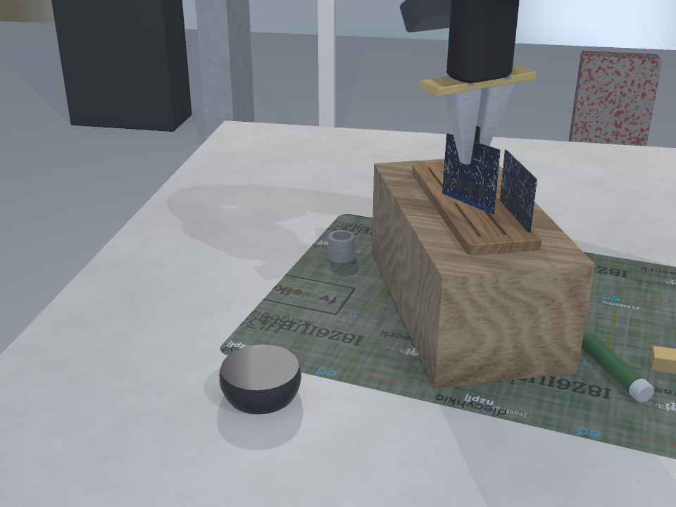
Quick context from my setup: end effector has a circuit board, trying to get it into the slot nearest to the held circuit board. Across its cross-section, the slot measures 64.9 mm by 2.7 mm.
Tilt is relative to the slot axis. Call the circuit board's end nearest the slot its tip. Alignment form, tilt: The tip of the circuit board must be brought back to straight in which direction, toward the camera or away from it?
The tip must be brought back 8° away from the camera.
